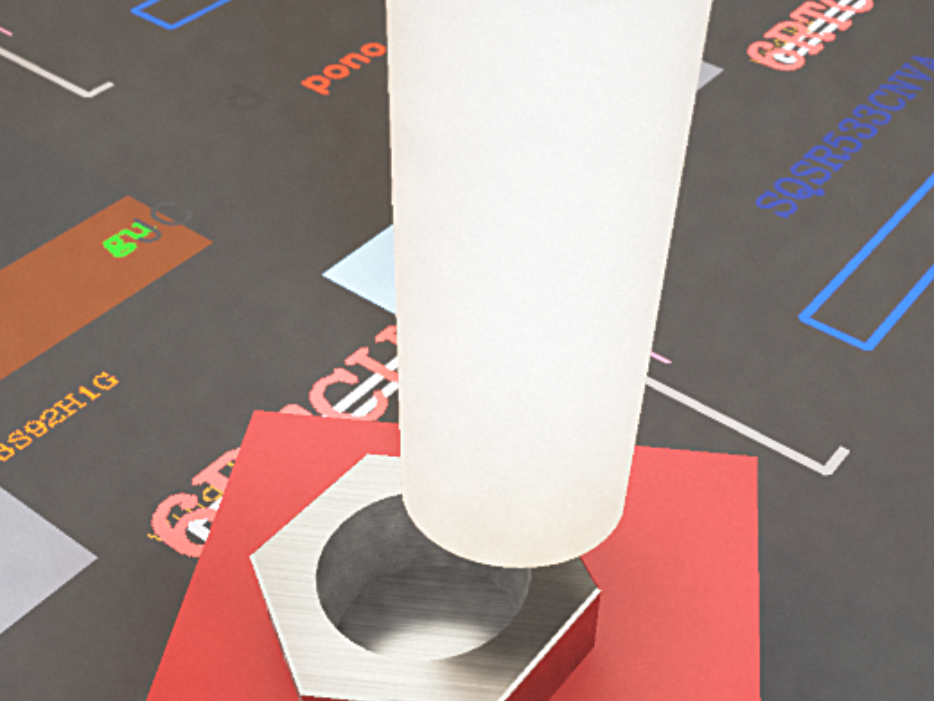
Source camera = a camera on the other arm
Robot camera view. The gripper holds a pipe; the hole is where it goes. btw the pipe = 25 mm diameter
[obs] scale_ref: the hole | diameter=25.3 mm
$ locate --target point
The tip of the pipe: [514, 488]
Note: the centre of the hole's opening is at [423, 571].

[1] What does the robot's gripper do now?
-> Tilt the pipe's rear end 3 deg left and 7 deg towards the camera, pivoting on its bottom. Move the pipe 10.8 mm left and 3.4 mm towards the camera. Then push it straight in.
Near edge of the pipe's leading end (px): [522, 567]
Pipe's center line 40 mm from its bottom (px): [539, 129]
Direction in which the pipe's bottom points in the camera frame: [-0.07, 0.67, 0.74]
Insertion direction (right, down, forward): [-0.02, 0.57, 0.82]
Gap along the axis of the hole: 9.9 mm
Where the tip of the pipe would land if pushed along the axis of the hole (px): [513, 544]
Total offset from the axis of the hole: 11.4 mm
